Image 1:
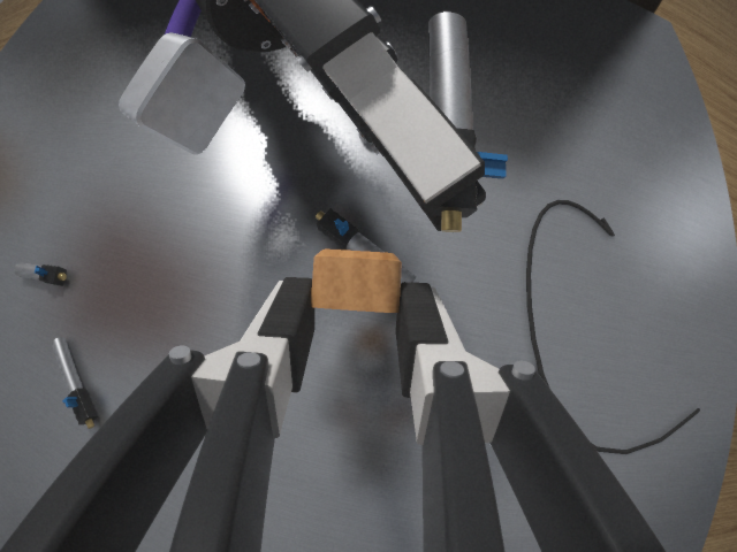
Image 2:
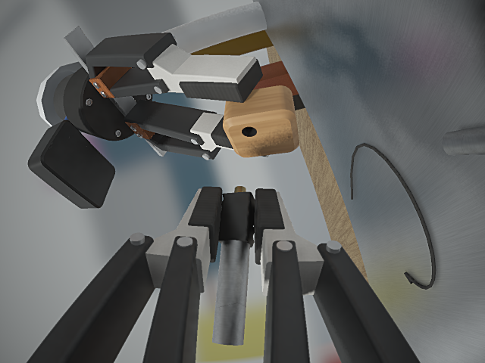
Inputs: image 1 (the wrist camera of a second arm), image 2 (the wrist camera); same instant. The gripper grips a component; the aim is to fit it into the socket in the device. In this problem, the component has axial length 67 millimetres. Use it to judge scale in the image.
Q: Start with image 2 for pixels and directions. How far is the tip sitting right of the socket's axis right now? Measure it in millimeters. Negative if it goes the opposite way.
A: -2.8

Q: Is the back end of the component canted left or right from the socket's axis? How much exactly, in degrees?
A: Left, 2.0 deg

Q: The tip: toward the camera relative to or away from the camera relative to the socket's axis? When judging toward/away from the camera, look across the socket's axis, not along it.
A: Away

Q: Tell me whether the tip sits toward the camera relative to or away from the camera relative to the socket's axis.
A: Away
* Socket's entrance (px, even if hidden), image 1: (340, 252)
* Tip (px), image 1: (451, 231)
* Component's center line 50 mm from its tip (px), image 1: (450, 66)
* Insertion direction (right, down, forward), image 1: [-0.06, 1.00, -0.05]
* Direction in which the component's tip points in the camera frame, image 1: [-0.05, 1.00, -0.01]
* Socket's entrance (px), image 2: (249, 131)
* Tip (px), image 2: (240, 188)
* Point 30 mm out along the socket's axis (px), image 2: (247, 206)
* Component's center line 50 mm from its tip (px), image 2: (231, 300)
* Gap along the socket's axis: 6.3 mm
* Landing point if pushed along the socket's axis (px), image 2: (240, 177)
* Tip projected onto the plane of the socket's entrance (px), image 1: (450, 254)
